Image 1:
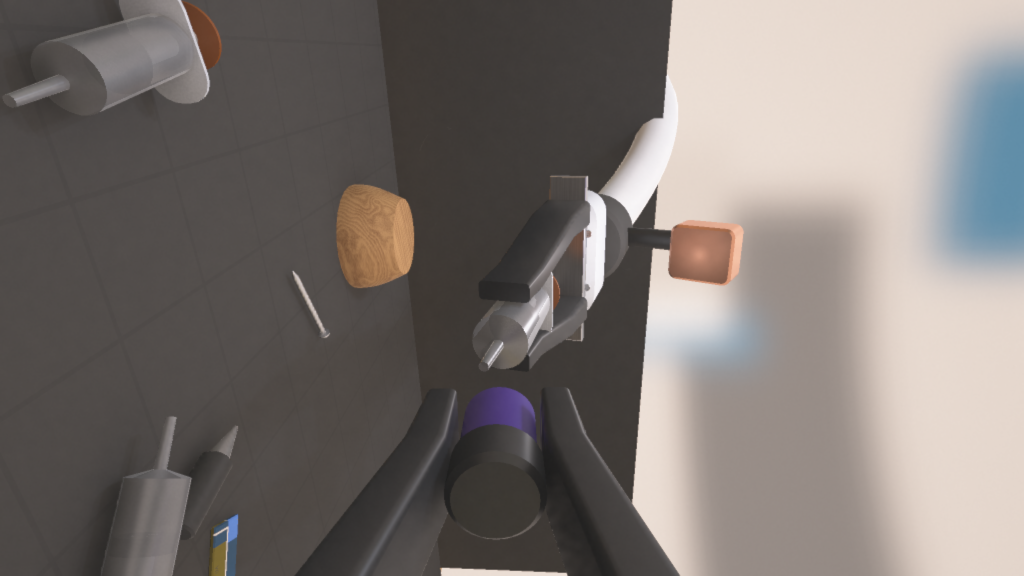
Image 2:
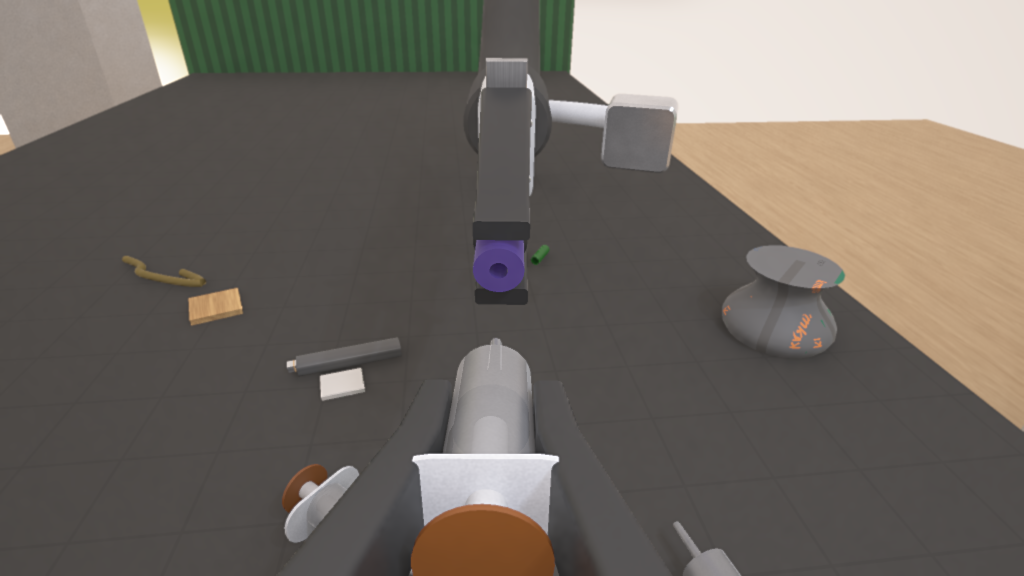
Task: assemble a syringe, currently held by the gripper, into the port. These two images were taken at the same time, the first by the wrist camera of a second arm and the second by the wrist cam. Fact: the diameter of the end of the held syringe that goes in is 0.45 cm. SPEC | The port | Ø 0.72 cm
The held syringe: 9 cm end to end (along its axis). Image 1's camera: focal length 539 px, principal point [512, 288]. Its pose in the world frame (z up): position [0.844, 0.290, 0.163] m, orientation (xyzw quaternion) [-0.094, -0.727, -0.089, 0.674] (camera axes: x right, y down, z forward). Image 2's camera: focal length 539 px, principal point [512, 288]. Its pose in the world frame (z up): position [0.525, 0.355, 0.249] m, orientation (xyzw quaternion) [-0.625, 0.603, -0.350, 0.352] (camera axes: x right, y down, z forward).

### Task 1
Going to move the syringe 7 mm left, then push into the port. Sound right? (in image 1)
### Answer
Not yet. That move goes the wrong way. Tilt the syringe's back end 13° left, pivoting on its tip. Shift the syringe 7 mm right. Then guide it straight in.
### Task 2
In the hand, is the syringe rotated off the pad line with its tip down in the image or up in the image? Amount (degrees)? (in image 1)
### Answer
0°
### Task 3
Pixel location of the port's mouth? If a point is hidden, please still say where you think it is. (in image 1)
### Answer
[499, 419]
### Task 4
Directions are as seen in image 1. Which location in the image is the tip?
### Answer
[483, 366]
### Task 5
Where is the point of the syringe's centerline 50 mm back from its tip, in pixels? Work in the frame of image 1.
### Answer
[515, 318]
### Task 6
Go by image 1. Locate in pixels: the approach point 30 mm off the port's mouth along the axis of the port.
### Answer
[502, 373]
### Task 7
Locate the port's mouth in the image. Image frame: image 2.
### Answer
[498, 270]
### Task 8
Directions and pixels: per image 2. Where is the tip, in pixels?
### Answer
[496, 342]
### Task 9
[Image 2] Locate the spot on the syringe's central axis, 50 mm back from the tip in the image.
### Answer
[490, 433]
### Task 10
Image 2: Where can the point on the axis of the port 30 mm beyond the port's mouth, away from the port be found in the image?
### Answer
[496, 317]
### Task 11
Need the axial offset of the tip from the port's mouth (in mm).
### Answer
35 mm
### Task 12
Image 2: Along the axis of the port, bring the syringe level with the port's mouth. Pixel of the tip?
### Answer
[498, 284]
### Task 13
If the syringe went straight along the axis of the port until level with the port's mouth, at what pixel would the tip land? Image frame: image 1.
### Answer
[476, 419]
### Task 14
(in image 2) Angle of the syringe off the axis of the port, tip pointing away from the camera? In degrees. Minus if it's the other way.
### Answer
+13
